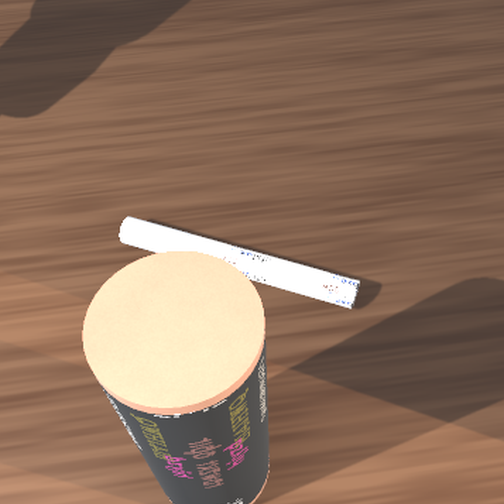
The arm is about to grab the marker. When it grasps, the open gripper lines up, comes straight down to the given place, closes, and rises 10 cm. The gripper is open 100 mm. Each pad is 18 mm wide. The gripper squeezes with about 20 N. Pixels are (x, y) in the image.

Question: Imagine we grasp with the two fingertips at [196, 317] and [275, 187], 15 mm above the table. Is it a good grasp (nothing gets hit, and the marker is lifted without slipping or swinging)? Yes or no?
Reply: No
